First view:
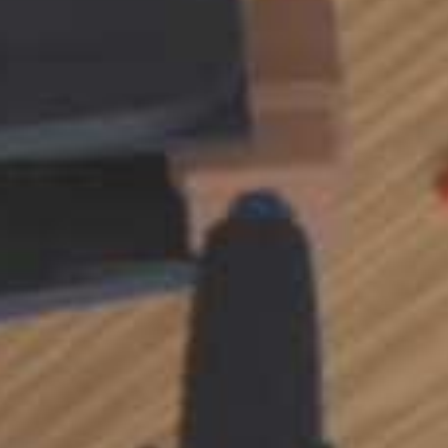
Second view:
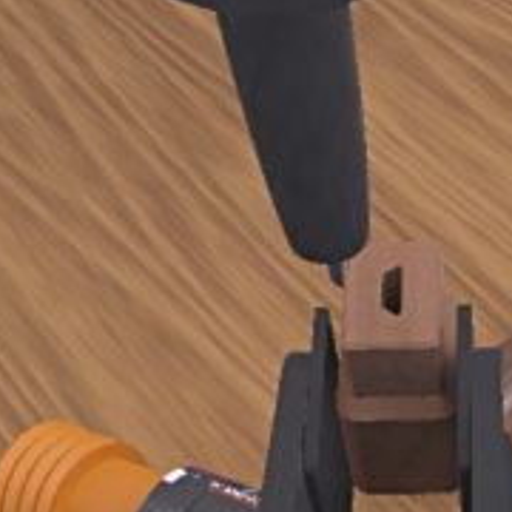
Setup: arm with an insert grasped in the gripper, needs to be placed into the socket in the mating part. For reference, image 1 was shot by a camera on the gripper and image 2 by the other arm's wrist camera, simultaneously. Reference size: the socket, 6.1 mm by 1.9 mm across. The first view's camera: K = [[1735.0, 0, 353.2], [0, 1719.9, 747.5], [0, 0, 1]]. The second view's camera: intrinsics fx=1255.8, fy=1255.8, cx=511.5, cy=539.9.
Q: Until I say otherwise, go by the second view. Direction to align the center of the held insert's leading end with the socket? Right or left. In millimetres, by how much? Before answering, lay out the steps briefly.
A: Tip at (339, 271), socket at (391, 290)
Gap along the axis ≈ 3.1 mm
Pushed straight in, it lands at (343, 294)
Its miss has a component of 48.6 px left
Scale that way ≈ 10.82 px/mm
Offset = 48.6 / 10.82 = 4.5 mm
Answer: 4.5 mm right
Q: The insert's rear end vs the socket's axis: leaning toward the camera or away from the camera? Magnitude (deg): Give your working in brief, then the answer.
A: Tip at (339, 271)
20 mm back along its center line: (304, 104)
If it were straight, that would be at (305, 90)
The difference has a component of 13.8 px toward the camera
At about 8.8 px/mm, that's 13.8 / 8.8 = 1.6 mm
Its rear end leans asin(1.6 / 20) = 5° that way, so its tip points away from the camera
Answer: 5 degrees toward
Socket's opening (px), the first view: (263, 211)
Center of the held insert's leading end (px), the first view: (258, 194)
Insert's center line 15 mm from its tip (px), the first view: (254, 321)
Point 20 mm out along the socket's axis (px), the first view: (277, 377)
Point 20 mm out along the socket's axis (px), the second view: (368, 118)
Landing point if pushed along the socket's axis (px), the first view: (256, 169)
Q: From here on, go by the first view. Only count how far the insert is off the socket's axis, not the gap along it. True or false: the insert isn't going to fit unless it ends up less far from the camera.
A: False
